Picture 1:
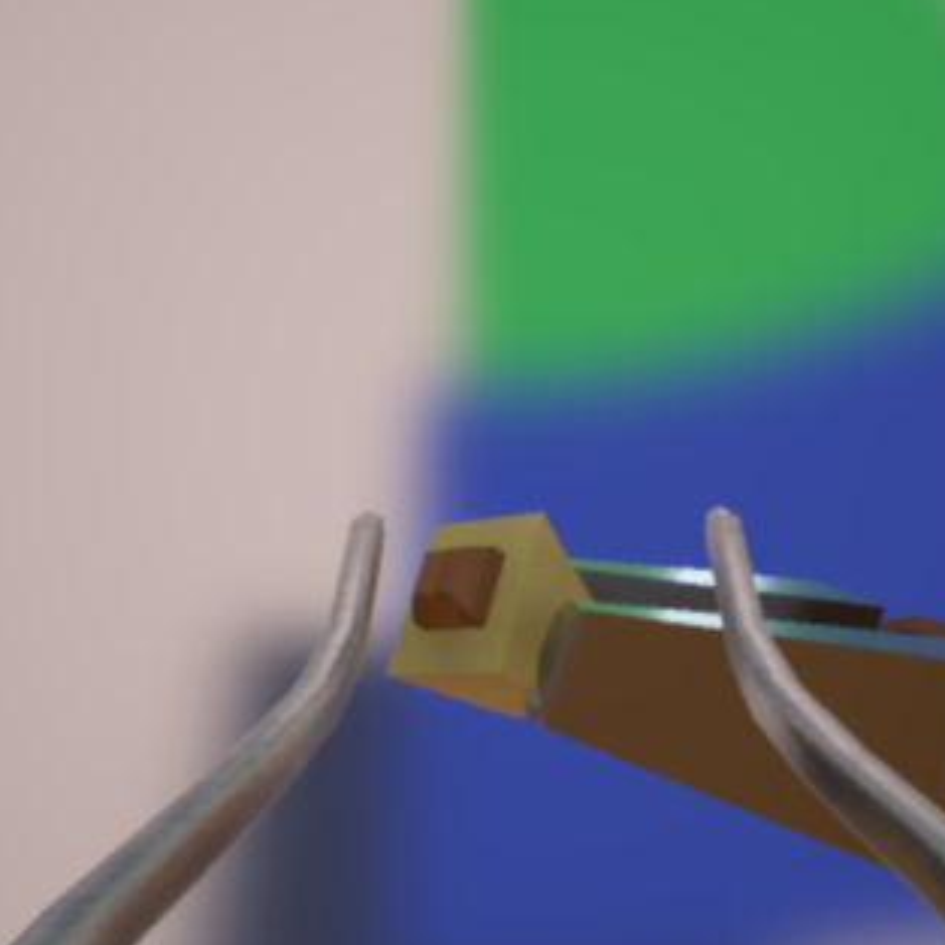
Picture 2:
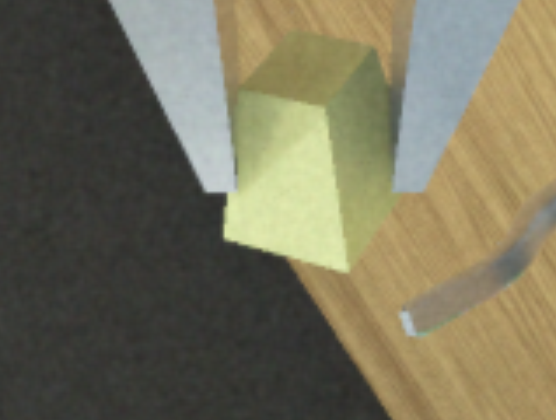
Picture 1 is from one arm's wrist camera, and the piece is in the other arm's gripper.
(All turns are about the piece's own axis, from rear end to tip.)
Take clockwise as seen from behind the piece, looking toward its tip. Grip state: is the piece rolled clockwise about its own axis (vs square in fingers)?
Yes
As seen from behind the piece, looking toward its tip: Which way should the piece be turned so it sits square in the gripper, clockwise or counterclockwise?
Counterclockwise
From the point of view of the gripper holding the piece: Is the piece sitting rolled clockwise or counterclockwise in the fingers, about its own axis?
Clockwise
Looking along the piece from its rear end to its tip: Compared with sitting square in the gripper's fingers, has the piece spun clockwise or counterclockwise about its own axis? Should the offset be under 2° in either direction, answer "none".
Clockwise
